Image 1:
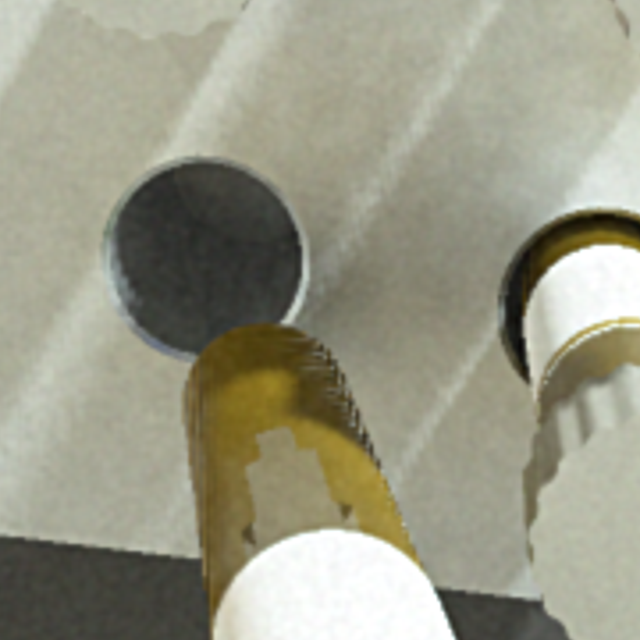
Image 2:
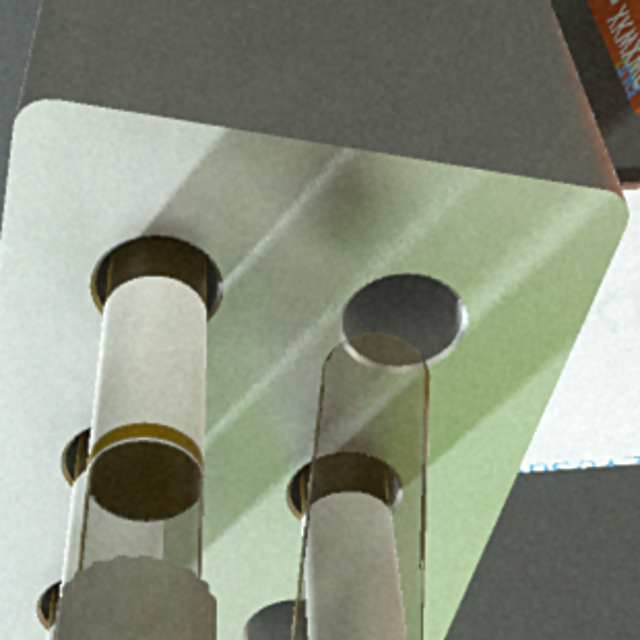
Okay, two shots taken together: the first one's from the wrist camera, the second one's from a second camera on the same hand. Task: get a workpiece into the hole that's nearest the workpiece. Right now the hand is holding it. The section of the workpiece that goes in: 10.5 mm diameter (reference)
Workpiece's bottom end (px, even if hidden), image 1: (265, 401)
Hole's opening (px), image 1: (205, 261)
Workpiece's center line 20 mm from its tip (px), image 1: (287, 486)
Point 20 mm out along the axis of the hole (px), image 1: (175, 326)
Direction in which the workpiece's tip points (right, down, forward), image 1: [-0.13, -0.37, 0.92]
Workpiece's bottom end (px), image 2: (376, 370)
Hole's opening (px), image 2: (402, 324)
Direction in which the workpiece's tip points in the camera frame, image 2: [0.10, -0.62, 0.78]
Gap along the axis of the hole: 14.5 mm
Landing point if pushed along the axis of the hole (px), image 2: (365, 278)
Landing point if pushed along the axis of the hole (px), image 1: (279, 349)

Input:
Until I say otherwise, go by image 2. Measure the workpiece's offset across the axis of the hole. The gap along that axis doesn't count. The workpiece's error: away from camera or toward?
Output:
Toward the camera.

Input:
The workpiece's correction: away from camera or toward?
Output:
Away from the camera.

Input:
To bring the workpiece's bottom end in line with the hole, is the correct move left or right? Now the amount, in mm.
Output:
Right, 3.3 mm

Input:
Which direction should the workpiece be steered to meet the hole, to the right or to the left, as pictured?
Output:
It should be steered to the right.

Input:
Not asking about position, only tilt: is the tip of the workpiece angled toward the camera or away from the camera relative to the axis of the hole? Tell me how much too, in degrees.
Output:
Away, 1°

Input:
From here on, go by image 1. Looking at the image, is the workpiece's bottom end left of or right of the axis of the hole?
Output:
Right

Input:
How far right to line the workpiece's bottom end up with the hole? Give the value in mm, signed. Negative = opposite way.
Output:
-4.8
